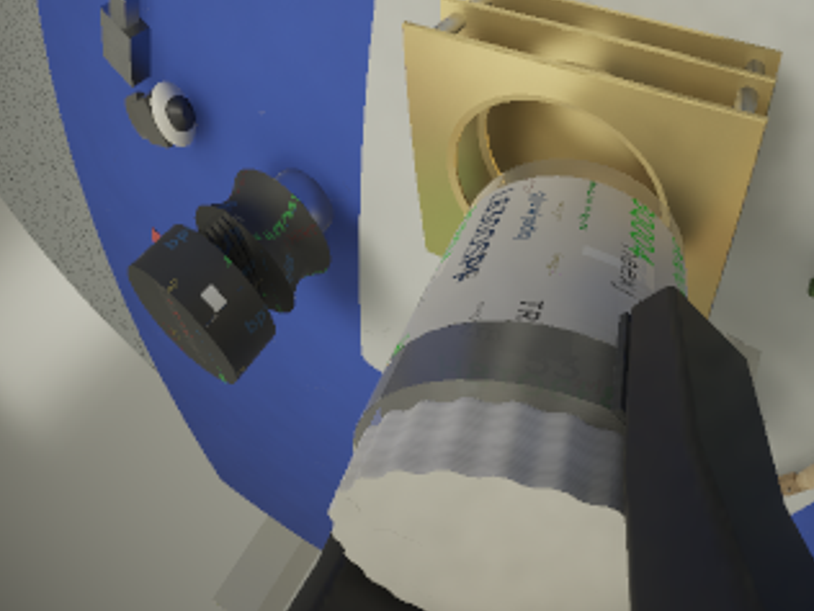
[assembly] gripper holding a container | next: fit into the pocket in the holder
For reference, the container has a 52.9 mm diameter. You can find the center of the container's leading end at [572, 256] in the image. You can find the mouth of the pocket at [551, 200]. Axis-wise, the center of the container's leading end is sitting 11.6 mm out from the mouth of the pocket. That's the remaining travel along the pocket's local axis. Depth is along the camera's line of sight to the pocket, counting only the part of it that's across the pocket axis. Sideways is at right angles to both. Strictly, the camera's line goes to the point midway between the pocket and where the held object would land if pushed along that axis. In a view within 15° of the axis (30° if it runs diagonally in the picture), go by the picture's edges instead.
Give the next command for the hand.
Swing the container's back end 8° to the left and 17° away from the viewer, pivoting on its leading end. Shift the container 11.1 mm to the left. Then guide it straight in.
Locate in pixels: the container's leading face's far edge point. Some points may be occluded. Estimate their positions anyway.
[534, 324]
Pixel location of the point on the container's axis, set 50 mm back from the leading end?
[538, 412]
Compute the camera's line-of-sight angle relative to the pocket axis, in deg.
47°
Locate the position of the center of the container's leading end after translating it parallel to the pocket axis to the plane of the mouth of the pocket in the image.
[589, 224]
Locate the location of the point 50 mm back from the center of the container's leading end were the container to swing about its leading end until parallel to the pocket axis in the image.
[478, 429]
